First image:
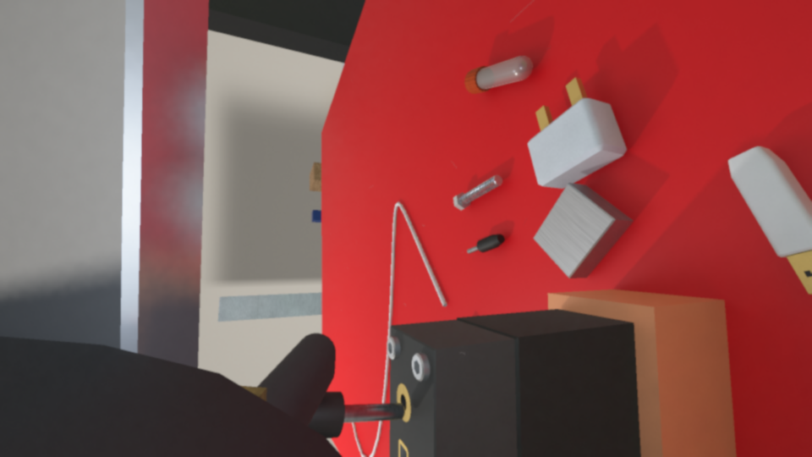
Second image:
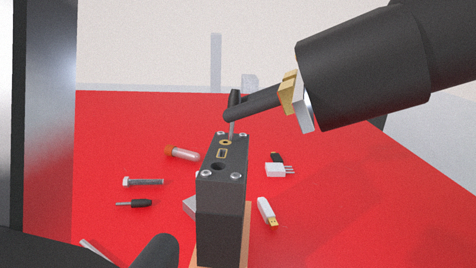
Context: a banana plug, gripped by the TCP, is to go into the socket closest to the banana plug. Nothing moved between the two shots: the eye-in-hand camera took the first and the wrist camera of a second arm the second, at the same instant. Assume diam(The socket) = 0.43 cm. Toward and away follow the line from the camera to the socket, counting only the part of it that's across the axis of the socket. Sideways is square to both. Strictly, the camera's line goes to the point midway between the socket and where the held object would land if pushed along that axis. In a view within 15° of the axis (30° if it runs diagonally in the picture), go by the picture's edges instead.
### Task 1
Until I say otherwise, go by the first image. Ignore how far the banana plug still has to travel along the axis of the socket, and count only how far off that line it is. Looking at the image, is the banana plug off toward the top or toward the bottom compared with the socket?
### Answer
It's off toward the bottom of the image.
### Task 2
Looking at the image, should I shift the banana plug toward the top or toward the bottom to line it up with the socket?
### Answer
Shift it toward the top of the image.
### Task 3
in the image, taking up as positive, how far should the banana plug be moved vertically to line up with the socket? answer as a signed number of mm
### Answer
+2.1 mm
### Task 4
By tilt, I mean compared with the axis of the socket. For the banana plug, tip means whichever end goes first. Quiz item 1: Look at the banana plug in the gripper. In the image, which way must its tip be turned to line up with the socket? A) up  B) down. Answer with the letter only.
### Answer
A
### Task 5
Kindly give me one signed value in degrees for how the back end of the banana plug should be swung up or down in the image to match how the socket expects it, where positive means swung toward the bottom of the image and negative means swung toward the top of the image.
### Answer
+7°
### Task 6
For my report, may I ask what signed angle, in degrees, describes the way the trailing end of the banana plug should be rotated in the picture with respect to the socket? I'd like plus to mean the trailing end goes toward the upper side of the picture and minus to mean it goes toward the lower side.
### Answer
-7°
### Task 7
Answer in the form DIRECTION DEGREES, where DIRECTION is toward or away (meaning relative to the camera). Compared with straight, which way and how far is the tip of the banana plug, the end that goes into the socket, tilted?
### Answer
away 7
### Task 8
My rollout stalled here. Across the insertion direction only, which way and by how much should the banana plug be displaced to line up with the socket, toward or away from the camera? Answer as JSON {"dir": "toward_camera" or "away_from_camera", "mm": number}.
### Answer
{"dir": "away_from_camera", "mm": 3.3}
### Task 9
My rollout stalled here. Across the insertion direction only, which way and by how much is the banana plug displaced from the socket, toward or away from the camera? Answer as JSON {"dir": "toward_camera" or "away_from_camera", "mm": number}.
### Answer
{"dir": "toward_camera", "mm": 3.3}
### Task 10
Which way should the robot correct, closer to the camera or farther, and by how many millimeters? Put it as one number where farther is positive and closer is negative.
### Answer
+3.3 mm
